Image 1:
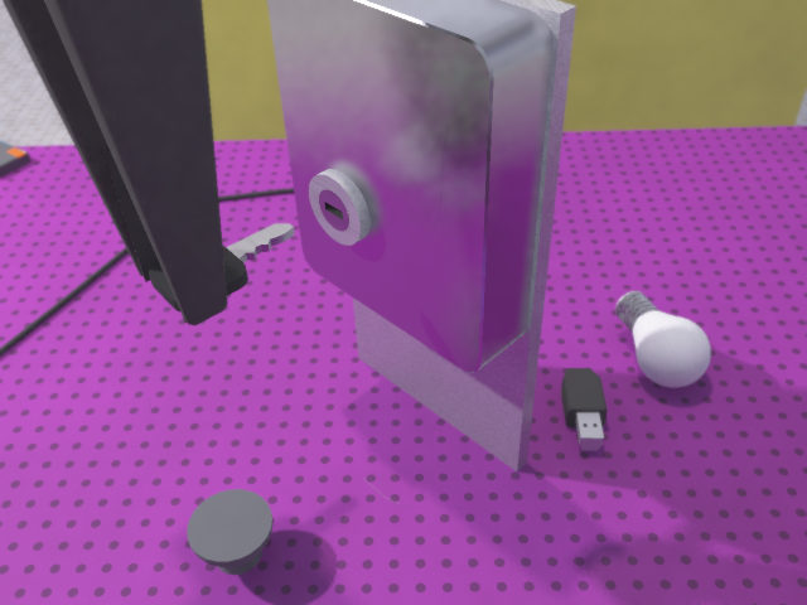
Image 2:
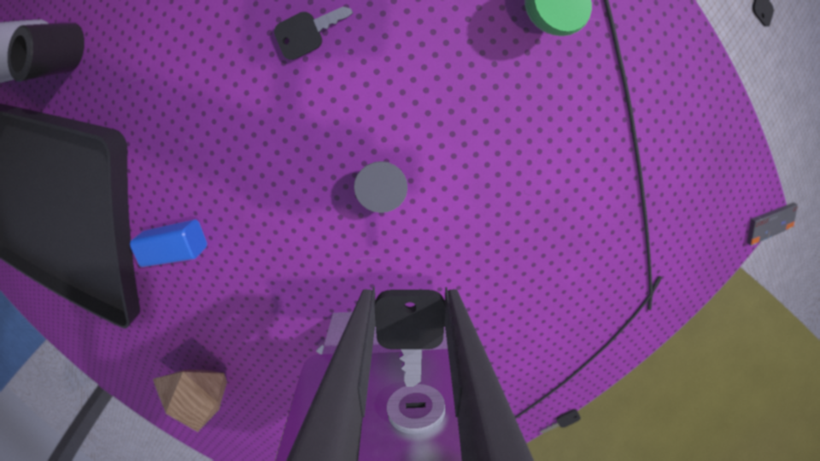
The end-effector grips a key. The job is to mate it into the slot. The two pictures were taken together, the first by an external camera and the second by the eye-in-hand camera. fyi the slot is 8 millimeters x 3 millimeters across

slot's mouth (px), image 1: (333, 210)
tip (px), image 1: (291, 228)
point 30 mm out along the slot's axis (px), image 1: (252, 256)
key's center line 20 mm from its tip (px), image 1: (230, 259)
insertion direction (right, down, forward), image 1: [0.71, -0.48, 0.52]
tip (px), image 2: (409, 384)
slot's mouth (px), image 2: (415, 405)
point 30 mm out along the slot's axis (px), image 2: (408, 353)
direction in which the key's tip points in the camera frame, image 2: [0.00, 0.91, 0.41]
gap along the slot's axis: 16 mm
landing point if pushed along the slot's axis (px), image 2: (413, 410)
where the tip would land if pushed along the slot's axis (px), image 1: (335, 204)
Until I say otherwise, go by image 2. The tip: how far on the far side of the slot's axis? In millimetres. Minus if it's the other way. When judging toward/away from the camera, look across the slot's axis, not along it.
-2
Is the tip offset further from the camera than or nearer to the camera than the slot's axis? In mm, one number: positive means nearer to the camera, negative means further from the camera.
2
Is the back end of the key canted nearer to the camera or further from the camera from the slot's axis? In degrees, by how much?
1° further
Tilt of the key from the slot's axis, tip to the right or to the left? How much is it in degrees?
5° left
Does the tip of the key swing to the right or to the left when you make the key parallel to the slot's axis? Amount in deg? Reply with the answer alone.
5° right
